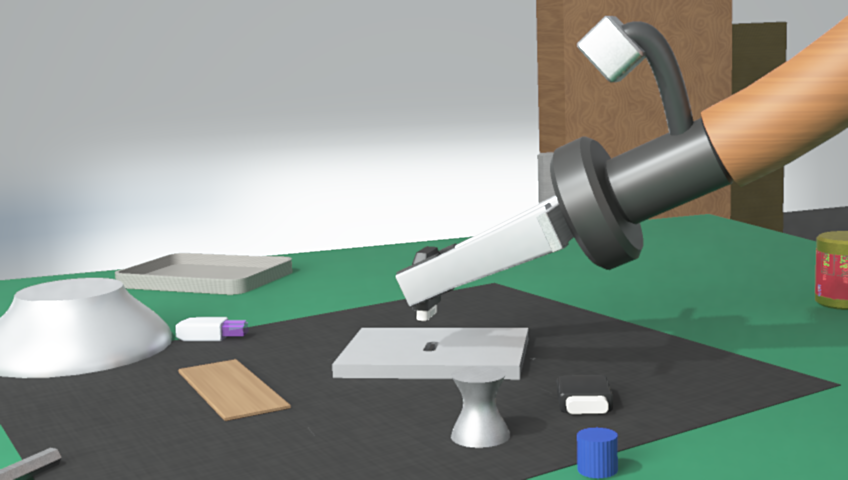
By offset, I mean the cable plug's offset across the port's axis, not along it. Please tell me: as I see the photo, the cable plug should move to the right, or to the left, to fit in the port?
To the right

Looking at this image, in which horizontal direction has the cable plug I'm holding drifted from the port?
To the left.

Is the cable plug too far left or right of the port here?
left

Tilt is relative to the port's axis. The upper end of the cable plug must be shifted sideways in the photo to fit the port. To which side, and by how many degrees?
Left, 2°

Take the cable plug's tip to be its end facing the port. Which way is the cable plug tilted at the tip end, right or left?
Left

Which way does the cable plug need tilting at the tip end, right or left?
Right
